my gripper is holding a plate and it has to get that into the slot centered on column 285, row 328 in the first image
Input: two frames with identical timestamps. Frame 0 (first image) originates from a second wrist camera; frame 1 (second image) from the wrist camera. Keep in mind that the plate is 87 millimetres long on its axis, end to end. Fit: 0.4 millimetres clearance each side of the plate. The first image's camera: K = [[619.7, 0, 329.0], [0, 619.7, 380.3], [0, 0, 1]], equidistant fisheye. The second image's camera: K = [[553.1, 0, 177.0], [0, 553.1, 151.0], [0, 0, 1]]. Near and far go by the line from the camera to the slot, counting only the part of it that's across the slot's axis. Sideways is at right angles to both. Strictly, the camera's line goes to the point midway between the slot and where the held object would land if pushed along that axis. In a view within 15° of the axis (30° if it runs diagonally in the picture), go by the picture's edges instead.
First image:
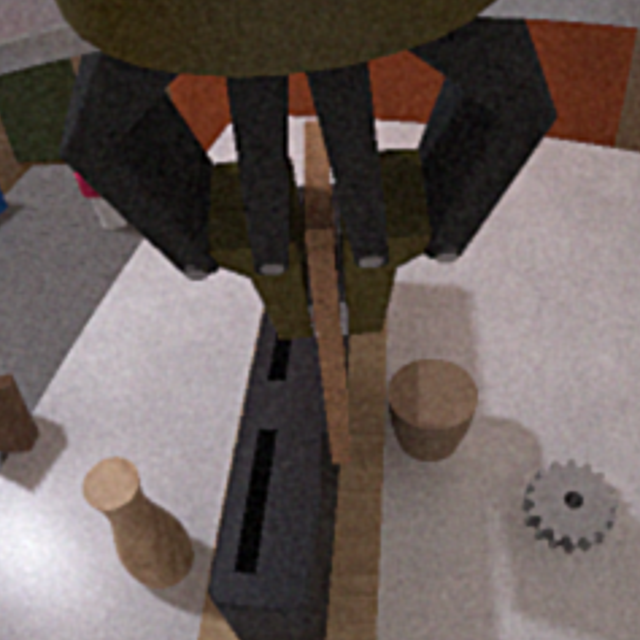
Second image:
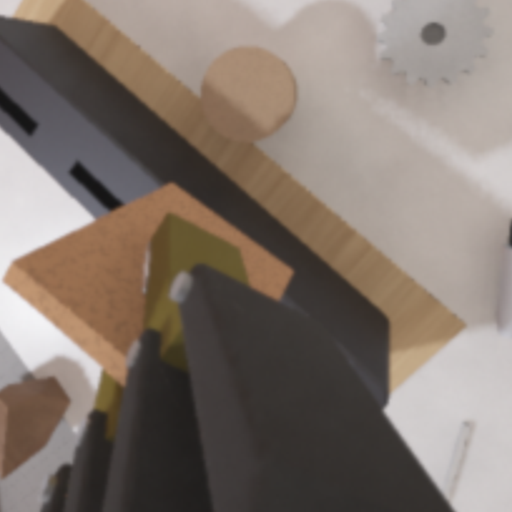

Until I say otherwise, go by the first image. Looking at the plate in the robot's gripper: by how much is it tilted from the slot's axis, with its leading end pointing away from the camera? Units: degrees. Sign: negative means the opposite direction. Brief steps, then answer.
If it were straight, the plate would be seen about 38° from end-on
It's seen about 38° from end-on
Its rear end leans 38 - 38 = 0°
Final answer: 0

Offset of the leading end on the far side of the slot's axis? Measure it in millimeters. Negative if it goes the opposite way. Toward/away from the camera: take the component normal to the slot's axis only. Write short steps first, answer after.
The first image: leading end at (338, 399), slot at (285, 328)
The second image: leading end at (226, 231), slot at (120, 212)
Let g be the gap along the axis, d the offset away from the first image's camera, and s the offset to the right in the first image
s ≈ 15.0 mm
In the first image it looks -25.6 mm out along the axis: 0.71 g + 0.7 d - 0.03 s = -25.6
In the second image it looks 20.7 mm across the axis (down is positive): -0.81 d - 0.59 s = 20.7
Solving: g = 0.5 mm, d = -36.5 mm
Final answer: -36.5

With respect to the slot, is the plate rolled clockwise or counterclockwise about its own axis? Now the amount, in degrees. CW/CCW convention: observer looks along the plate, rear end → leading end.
Counterclockwise, 6°
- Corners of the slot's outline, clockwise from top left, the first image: (285, 283), (301, 283), (285, 380), (267, 380)
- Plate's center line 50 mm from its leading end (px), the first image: (327, 284)
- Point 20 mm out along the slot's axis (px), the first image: (278, 287)
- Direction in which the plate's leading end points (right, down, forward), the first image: [0.07, 0.63, 0.77]
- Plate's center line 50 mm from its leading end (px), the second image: (172, 283)
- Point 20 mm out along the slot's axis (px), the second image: (92, 225)
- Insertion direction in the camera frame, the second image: [0.36, -0.11, 0.93]
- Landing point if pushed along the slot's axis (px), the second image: (227, 231)
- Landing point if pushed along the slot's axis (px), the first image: (338, 400)

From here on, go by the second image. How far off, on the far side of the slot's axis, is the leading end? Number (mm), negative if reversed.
-30.6
